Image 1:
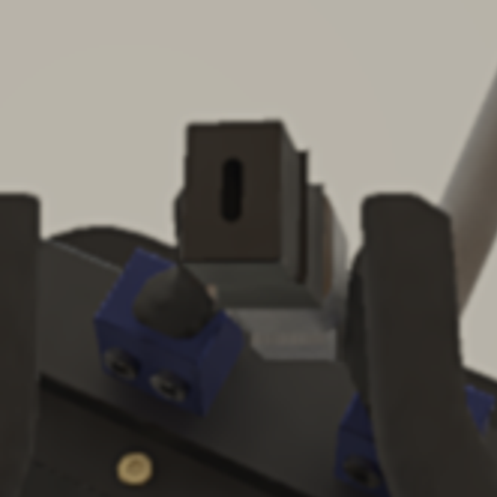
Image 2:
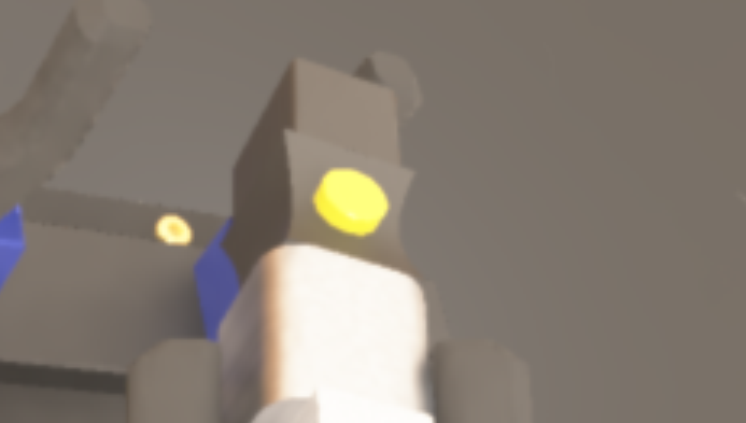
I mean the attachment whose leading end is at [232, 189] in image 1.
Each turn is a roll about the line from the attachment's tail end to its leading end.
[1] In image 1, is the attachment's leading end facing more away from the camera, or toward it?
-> toward
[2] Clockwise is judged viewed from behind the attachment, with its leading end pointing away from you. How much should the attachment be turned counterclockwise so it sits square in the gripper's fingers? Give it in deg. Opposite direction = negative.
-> +23
